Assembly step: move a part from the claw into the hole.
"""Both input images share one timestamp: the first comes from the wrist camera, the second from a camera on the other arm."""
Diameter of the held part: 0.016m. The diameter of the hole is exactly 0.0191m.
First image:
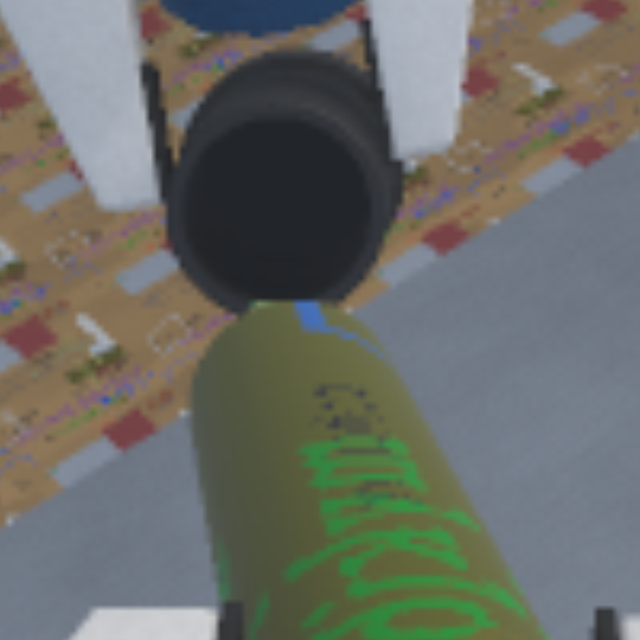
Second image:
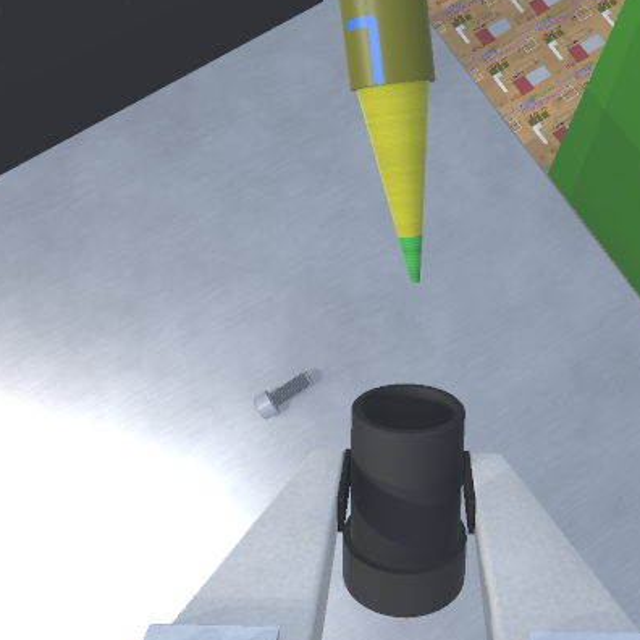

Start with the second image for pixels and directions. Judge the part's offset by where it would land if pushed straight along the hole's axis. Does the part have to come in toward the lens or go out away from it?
in
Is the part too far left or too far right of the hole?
right
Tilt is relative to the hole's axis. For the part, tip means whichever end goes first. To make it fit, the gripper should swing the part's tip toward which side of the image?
Left
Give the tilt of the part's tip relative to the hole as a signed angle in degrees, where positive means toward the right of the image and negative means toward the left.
+8°
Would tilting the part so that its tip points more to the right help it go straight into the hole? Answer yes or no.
no
